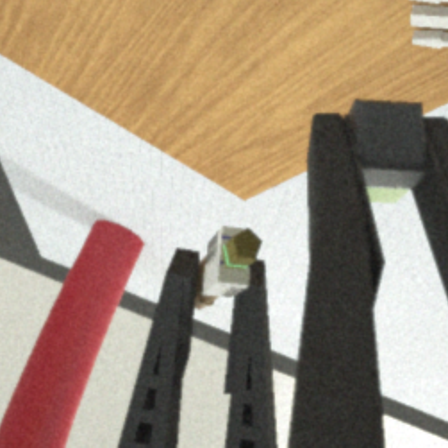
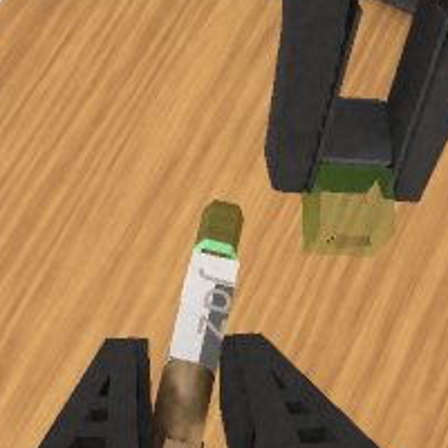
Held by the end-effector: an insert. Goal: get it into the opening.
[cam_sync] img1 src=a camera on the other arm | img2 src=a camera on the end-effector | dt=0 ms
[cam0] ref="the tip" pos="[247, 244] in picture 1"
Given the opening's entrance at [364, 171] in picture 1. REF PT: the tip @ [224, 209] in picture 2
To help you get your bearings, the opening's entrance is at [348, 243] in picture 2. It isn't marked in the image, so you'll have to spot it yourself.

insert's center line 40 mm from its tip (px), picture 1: [207, 280]
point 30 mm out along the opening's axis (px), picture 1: [339, 204]
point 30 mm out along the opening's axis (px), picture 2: [356, 425]
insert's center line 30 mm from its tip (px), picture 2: [182, 402]
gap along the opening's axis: 1.2 mm
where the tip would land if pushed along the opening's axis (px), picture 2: [224, 202]
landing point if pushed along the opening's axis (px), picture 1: [247, 242]

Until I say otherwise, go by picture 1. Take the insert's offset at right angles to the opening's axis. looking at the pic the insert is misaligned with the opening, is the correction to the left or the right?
to the right

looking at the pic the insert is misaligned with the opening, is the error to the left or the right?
to the left

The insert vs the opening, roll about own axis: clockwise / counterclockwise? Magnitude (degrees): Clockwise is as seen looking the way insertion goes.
counterclockwise, 1°

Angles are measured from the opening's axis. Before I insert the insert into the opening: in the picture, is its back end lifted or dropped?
Dropped

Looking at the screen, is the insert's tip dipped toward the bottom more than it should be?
No

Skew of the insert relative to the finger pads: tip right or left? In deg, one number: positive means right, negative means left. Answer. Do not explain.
15

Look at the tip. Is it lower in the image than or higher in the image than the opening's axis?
lower
